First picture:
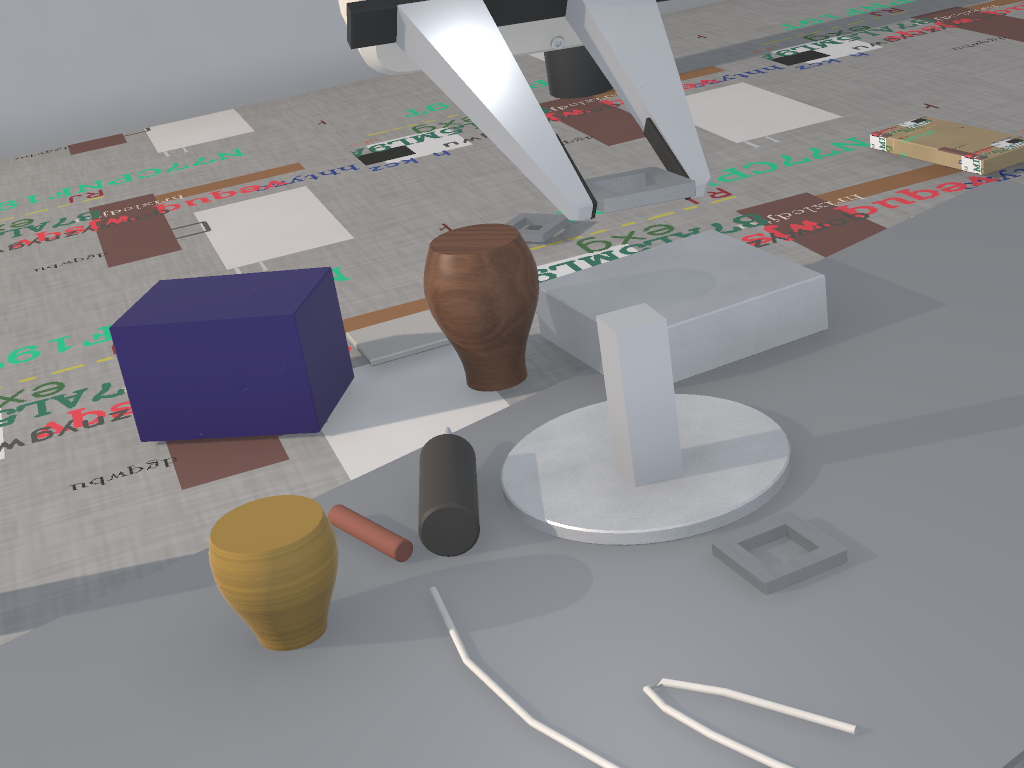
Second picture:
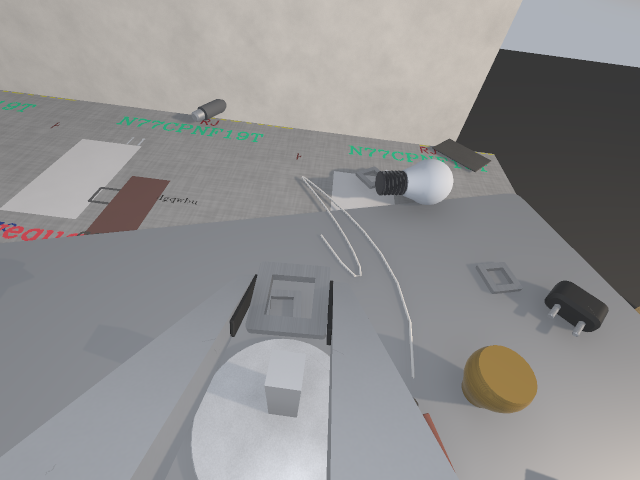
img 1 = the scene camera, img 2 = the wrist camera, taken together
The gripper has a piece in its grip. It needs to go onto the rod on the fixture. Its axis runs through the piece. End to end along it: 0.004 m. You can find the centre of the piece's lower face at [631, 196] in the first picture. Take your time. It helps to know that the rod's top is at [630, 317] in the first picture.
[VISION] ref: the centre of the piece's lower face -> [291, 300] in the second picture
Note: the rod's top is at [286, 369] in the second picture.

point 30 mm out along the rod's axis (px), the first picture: [619, 228]
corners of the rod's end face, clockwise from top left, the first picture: [595, 315], [644, 302], [666, 319], [616, 332]
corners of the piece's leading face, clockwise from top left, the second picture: [262, 266], [330, 272], [325, 340], [246, 333]
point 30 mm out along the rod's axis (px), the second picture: [286, 343]
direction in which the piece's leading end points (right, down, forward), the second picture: [-0.03, 0.62, 0.78]
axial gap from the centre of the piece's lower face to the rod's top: 43.5 mm
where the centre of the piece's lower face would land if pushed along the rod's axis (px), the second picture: [289, 344]
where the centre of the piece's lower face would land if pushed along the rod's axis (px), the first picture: [647, 329]
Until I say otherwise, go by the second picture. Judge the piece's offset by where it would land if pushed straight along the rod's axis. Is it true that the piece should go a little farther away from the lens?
No
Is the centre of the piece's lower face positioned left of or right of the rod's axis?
right
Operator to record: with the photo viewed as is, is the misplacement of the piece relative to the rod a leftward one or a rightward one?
Rightward
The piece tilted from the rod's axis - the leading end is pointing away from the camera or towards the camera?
away
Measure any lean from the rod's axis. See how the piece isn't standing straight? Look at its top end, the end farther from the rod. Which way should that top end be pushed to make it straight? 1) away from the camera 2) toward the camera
1
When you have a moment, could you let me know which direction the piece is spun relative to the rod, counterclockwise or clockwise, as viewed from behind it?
Counterclockwise
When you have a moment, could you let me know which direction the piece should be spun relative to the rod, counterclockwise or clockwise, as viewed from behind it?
Clockwise
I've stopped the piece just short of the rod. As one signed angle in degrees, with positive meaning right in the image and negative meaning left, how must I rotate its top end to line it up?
4°
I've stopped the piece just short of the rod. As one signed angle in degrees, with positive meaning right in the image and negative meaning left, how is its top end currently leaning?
-4°
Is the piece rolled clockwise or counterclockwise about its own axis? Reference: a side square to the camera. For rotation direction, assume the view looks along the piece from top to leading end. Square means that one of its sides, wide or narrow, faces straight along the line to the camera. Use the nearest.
clockwise
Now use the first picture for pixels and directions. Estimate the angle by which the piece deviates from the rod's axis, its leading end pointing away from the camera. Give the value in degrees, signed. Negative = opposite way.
-5
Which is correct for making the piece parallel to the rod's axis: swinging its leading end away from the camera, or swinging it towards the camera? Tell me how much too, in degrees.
away, 5°
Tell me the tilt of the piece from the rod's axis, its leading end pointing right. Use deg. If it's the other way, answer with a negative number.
-2
